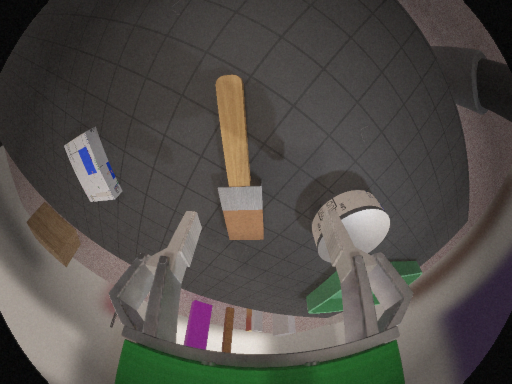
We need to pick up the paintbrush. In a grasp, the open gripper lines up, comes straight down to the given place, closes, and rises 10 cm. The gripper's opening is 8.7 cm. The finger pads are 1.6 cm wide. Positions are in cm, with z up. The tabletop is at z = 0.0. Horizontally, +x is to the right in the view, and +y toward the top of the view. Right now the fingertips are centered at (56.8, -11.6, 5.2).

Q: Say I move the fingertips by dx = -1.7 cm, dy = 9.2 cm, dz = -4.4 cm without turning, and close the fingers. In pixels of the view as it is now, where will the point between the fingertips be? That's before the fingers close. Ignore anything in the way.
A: (237, 74)

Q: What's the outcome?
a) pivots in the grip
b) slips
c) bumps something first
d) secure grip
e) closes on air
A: d

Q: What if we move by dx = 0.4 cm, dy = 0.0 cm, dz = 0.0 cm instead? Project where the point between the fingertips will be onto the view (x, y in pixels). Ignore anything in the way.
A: (266, 220)

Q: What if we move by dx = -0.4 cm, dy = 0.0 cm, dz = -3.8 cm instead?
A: (256, 189)

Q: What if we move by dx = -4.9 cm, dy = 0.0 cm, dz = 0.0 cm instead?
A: (192, 218)

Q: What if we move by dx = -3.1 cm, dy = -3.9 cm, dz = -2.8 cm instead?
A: (228, 228)
